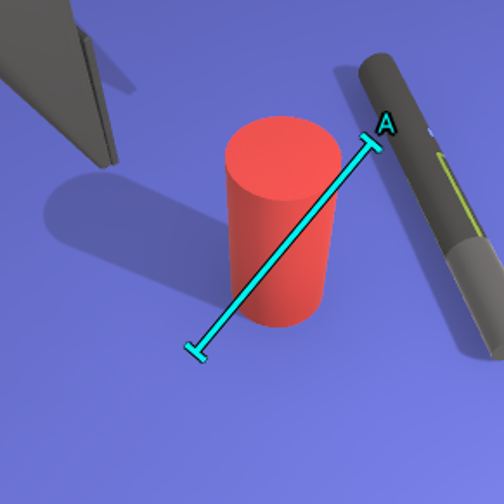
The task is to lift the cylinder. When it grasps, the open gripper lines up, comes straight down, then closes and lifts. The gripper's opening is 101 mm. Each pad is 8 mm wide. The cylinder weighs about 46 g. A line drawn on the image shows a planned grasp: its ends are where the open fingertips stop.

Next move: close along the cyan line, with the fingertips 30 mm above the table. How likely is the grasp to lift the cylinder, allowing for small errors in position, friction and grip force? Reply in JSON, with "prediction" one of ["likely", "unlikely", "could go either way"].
{"prediction": "likely"}
